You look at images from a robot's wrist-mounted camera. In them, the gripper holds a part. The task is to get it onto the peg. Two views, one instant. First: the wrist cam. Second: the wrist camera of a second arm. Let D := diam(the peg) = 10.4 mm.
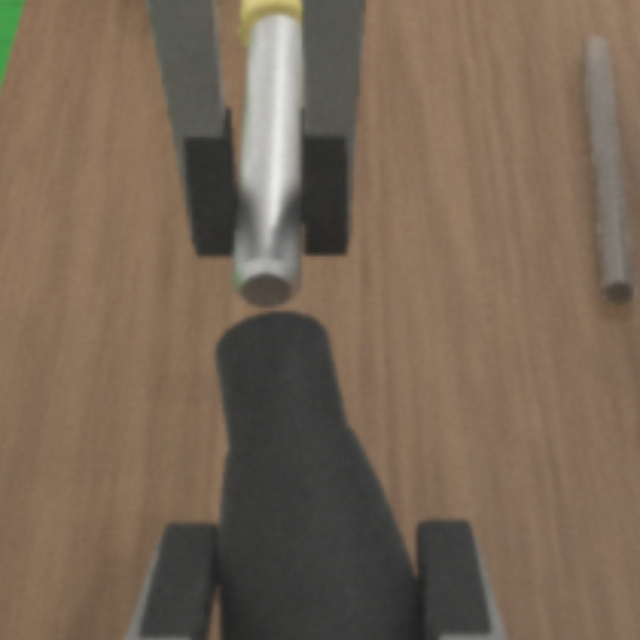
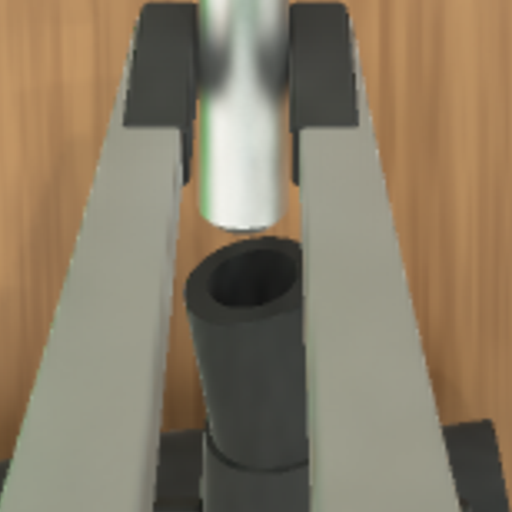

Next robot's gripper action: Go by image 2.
Tilt the part's rear end 9.9° left and 4.7° to the near side, pivoting on its leading end. Move the part 1.0 mm left and 2.6 mm to the near side. Then slide it straight on.
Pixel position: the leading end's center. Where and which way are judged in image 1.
(271, 346)
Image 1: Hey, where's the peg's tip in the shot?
(266, 290)
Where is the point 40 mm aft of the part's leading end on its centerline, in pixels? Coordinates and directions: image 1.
(318, 597)
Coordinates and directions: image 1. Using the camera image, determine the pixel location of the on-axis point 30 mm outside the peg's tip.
(258, 452)
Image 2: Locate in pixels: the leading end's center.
(252, 277)
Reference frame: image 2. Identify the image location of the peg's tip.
(243, 218)
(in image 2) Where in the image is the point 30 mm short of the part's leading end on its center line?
(295, 496)
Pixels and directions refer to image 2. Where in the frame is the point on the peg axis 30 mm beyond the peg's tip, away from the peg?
(244, 461)
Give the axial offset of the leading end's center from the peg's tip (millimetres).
8.7 mm
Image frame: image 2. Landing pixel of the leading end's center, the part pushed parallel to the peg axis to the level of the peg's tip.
(252, 207)
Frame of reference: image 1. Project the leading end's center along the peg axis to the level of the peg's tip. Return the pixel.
(273, 303)
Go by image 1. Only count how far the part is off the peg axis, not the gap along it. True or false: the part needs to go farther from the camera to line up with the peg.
False
